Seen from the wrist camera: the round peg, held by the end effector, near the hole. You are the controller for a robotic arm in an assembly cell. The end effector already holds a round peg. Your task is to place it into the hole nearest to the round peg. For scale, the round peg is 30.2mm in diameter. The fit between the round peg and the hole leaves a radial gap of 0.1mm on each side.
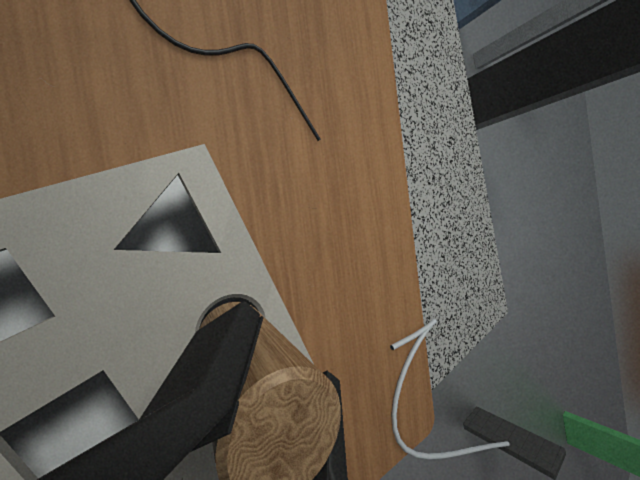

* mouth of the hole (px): (233, 328)
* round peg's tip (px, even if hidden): (232, 332)
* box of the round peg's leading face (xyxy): [202, 305, 259, 360]
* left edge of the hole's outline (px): (199, 334)
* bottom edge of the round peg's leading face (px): (231, 359)
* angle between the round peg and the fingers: 40°
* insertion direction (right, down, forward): [-0.56, 0.04, 0.82]
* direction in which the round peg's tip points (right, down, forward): [-0.48, 0.01, 0.88]
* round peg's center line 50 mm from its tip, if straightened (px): (273, 371)
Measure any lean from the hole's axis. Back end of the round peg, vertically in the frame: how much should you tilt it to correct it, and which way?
2°, up
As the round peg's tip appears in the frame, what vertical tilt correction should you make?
Tip tilted down
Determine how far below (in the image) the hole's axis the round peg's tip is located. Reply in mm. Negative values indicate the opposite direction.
+0.6
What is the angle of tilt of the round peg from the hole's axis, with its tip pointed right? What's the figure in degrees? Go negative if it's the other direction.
+6
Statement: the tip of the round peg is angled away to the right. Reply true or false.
true
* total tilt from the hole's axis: 6°
